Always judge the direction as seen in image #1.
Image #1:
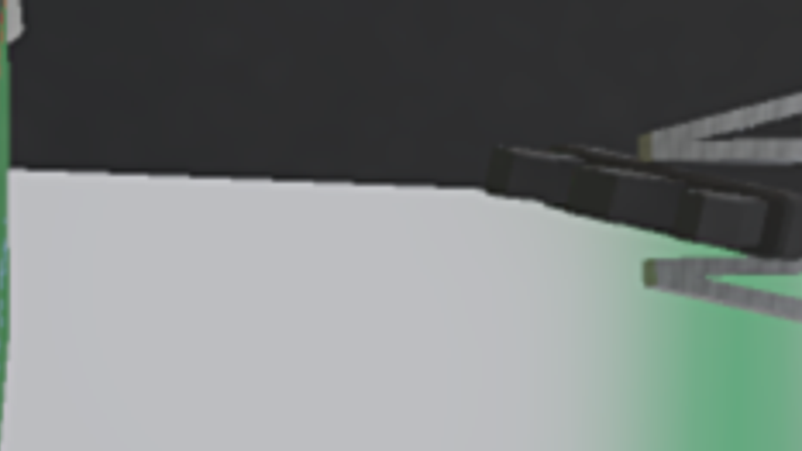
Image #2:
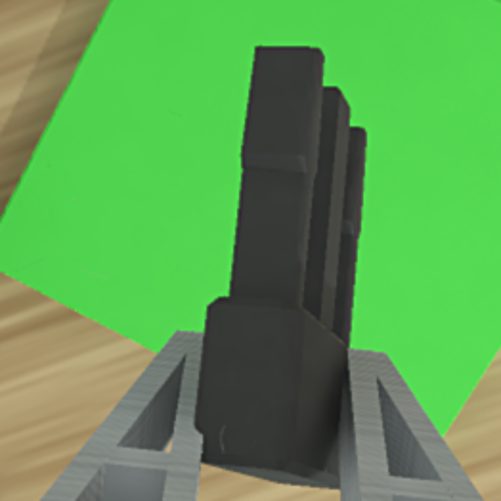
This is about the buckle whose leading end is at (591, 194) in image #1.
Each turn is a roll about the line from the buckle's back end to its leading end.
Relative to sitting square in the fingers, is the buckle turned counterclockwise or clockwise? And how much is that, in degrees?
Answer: 15° clockwise
